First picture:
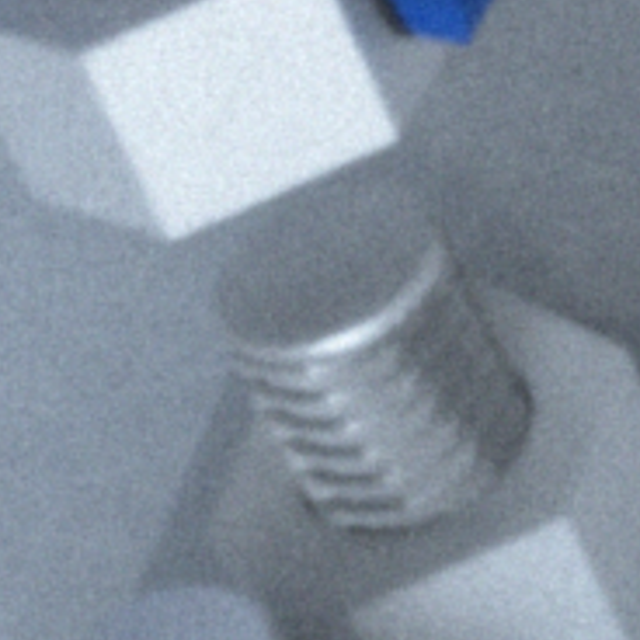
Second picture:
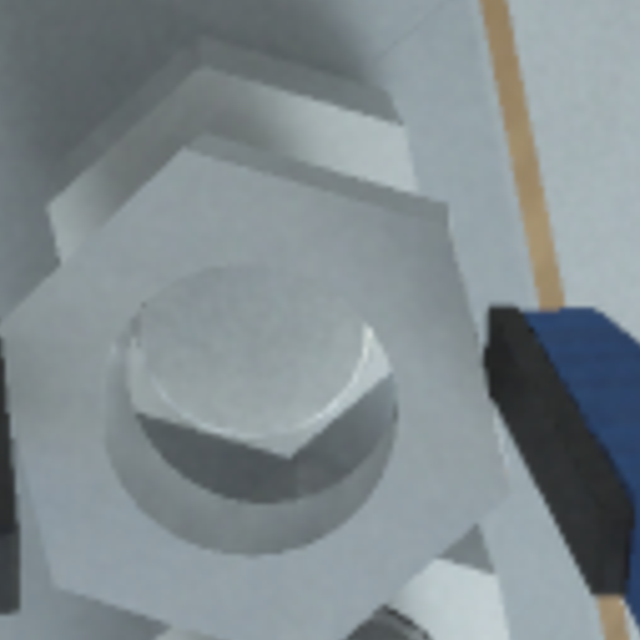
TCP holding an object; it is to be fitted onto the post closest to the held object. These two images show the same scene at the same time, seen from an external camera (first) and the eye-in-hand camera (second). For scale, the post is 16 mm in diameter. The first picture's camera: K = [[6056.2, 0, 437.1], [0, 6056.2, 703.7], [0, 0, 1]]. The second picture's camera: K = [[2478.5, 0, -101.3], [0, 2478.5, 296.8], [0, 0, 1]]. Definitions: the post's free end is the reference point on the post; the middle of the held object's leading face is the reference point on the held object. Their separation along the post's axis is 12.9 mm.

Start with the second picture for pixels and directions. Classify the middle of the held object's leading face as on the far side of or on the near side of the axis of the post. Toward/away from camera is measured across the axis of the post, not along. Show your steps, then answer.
The second picture: leading end at (262, 371), post at (253, 328)
The first picture: leading end at (255, 103), post at (323, 265)
Let g be the gap along the axis, d the offset away from the second picture's camera, and s the offset to the right in the second picture
s ≈ 0.2 mm
In the second picture it looks 2.6 mm out along the axis: 0.28 g + 0.96 d = 2.6
In the first picture it looks 10.7 mm out along the axis: 0.8 g - 0.46 d - 0.39 s = 10.7
Solving: g = 12.9 mm, d = -1.0 mm
So: Near side
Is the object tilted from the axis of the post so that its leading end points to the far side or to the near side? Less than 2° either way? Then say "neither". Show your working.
Leading end at (262, 371)
10 mm back along its center line: (250, 399)
If it were straight, that would be at (269, 424)
The difference has a component of 25.5 px to the near side
At about 16.91 px/mm, that's 25.5 / 16.91 = 1.5 mm
Its tail end leans asin(1.5 / 10) = 9° that way, so its leading end points to the far side
So: Far side
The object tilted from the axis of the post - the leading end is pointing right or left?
Right
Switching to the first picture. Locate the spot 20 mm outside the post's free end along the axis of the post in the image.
(201, 30)
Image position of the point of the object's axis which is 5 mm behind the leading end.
(223, 36)
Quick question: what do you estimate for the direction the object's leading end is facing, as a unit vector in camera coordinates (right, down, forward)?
[0.37, 0.77, 0.52]
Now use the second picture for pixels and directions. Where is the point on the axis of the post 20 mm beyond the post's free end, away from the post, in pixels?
(266, 426)
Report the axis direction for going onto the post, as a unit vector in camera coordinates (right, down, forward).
[0.10, -0.27, 0.96]
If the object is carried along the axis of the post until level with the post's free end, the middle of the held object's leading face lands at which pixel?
(254, 312)
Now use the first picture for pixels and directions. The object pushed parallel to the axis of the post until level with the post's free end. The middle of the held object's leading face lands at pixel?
(332, 253)
